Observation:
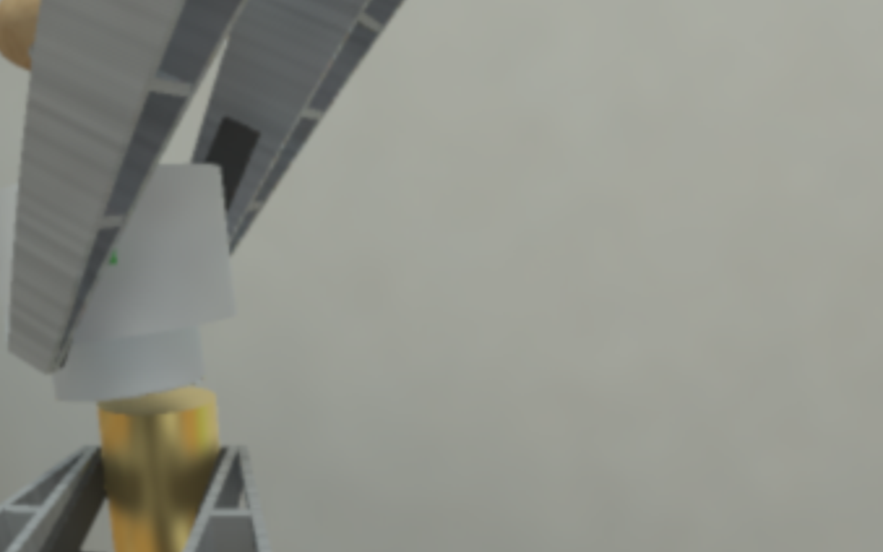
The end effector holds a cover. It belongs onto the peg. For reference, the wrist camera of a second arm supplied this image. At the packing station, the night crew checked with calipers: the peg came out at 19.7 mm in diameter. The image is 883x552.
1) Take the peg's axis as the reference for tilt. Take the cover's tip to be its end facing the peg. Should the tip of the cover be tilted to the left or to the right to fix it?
The tip should be tilted to the left.
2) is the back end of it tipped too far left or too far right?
left
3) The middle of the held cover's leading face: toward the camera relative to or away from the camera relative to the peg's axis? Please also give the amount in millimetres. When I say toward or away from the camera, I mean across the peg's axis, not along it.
Toward, 2.4 mm
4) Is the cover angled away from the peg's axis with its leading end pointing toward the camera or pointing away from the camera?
Toward
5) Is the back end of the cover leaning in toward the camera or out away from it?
away
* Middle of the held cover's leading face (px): (130, 387)
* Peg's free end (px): (156, 399)
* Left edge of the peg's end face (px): (96, 404)
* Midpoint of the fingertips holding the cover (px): (110, 334)
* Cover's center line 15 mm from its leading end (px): (117, 293)
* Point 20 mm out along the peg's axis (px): (147, 276)
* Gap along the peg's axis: 2.9 mm
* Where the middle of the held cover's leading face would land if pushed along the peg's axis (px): (132, 405)
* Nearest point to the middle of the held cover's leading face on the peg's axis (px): (154, 382)
